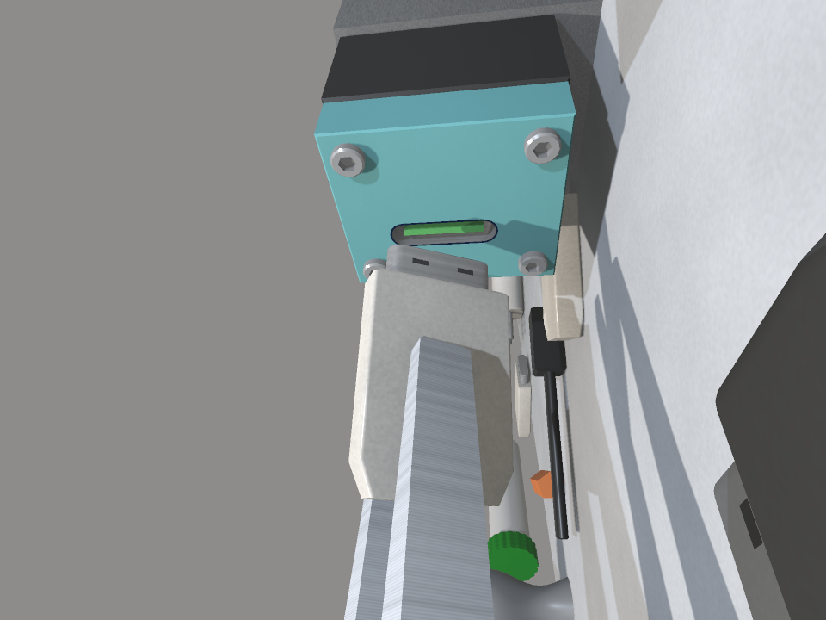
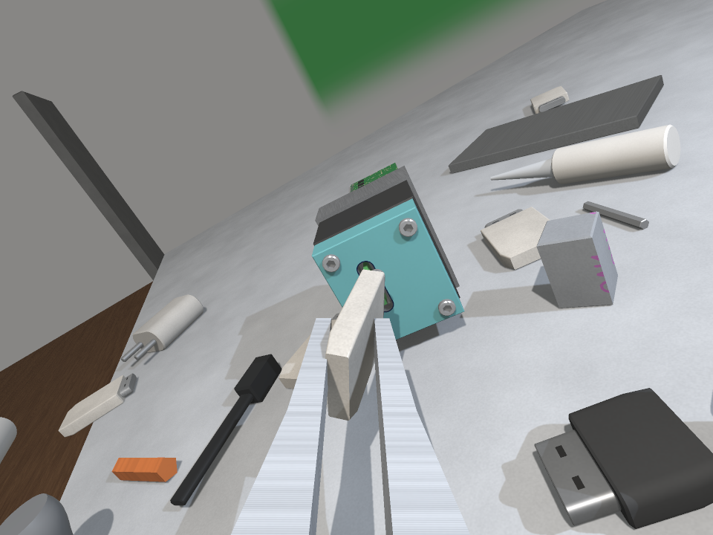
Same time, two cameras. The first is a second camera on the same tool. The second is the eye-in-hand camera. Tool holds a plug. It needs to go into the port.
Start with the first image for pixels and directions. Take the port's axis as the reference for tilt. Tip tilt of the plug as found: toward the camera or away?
As found, the tip is tilted 15° toward the camera.
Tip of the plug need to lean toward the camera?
No
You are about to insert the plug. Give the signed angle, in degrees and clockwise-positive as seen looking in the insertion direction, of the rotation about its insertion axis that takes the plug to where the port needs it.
-28°
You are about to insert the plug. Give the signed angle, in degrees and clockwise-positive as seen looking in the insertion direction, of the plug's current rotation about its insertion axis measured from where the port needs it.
+28°
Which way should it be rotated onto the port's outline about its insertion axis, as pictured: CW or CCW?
CCW
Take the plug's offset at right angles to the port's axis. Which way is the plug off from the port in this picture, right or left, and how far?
Left, 1 mm
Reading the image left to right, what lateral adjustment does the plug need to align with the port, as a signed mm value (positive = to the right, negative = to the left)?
+1 mm
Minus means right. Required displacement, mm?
-1 mm
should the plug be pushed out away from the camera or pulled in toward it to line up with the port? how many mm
pushed out away from the camera, 1 mm
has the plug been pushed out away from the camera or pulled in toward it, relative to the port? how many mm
pulled in toward the camera, 1 mm
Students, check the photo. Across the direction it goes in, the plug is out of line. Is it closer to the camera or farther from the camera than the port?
Closer
